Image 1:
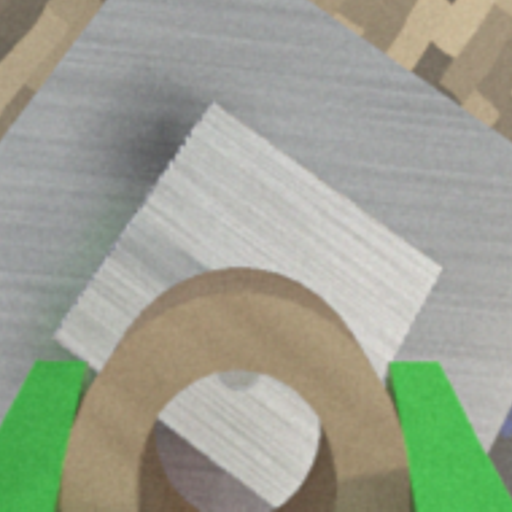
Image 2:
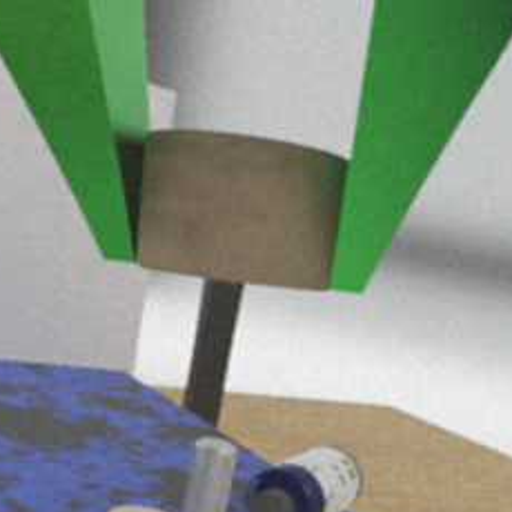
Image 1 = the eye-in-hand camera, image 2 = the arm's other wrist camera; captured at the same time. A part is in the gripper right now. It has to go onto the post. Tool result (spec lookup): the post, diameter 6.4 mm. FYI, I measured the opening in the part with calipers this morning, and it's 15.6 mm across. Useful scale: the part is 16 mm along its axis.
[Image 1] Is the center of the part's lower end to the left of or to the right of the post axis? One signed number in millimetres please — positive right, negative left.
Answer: -2.1

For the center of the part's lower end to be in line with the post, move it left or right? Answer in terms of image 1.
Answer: right

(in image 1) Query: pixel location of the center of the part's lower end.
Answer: (237, 422)

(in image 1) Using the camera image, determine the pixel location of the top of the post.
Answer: (240, 362)

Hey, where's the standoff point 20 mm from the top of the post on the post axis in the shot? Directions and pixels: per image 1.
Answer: (255, 410)

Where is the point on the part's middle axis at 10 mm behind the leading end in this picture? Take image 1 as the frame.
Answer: (237, 457)

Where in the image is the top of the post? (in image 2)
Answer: (216, 443)

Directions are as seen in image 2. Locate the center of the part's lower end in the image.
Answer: (233, 278)

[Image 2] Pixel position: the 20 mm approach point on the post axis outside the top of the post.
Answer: (243, 307)

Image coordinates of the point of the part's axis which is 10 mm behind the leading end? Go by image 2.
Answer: (242, 200)

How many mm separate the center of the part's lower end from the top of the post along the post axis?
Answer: 23.6 mm

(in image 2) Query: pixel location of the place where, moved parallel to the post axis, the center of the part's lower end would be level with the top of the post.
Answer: (203, 440)

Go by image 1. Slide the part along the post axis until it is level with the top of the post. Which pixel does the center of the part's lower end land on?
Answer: (223, 362)

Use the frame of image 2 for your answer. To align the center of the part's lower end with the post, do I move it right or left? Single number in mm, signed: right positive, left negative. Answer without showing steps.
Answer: +2.1
